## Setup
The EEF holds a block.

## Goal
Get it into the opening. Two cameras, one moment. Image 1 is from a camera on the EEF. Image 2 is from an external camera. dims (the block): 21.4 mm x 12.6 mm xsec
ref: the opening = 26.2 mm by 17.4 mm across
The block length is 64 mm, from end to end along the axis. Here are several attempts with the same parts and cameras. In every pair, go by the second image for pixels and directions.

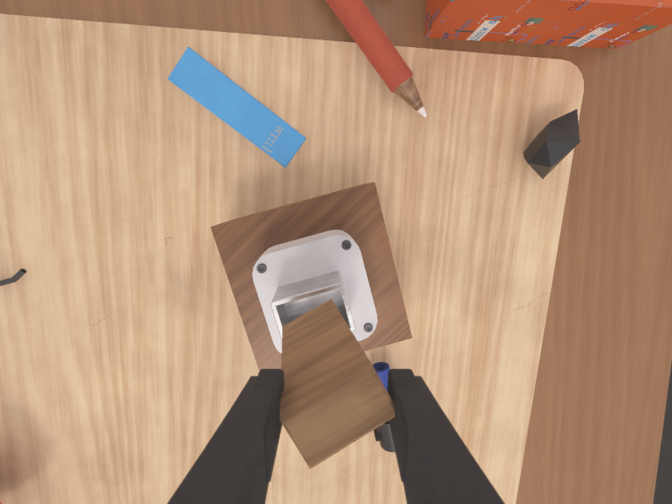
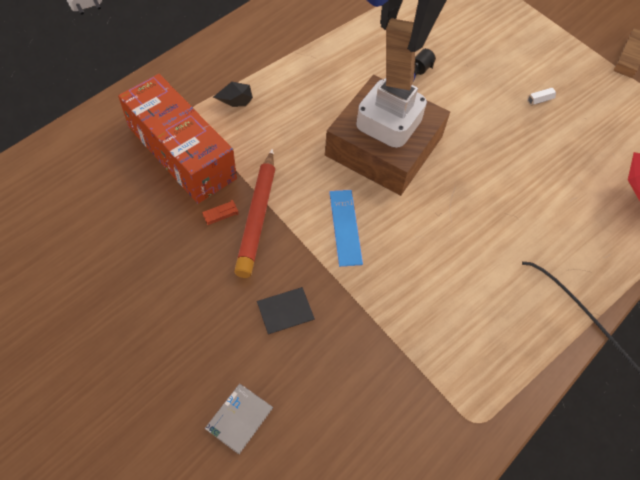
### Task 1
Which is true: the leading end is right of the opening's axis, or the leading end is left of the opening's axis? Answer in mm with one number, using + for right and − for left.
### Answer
0.8
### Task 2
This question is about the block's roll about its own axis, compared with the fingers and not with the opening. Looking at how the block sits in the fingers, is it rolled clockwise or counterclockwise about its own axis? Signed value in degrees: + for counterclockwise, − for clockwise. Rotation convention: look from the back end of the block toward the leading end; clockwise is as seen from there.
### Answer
29
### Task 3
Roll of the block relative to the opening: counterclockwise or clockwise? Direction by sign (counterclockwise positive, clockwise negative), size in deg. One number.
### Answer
13
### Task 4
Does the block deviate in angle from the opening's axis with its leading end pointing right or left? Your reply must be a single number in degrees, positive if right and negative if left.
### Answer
7

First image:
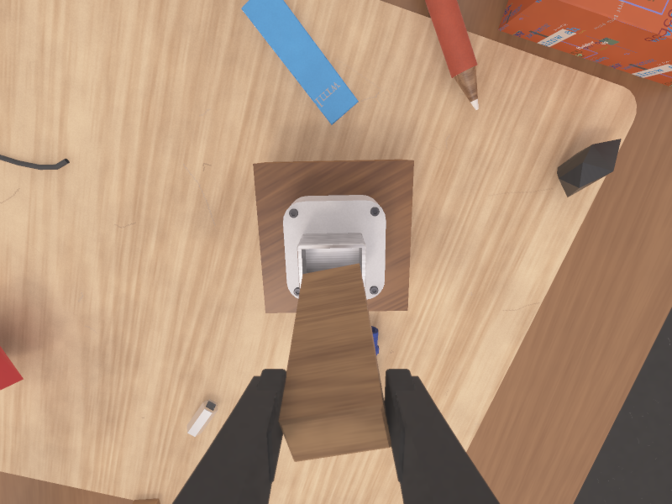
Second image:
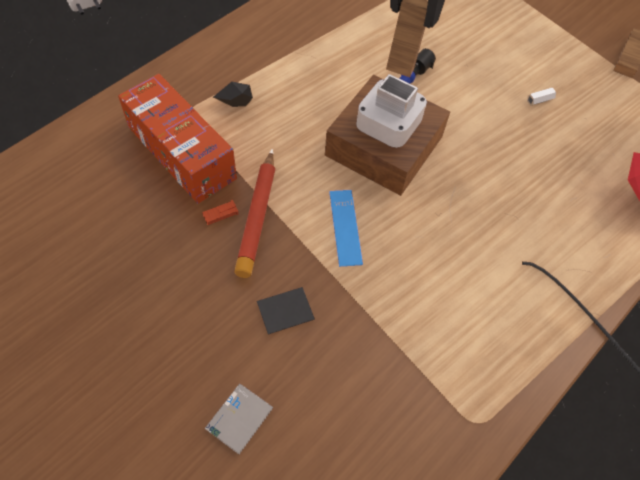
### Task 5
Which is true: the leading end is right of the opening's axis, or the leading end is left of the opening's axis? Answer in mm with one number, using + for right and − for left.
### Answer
-1.6
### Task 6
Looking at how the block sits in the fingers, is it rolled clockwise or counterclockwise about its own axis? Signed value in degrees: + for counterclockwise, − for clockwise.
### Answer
12
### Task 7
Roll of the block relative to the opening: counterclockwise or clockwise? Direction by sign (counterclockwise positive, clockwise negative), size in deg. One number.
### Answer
11
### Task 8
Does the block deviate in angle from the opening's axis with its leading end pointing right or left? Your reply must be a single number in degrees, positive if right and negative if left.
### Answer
-3
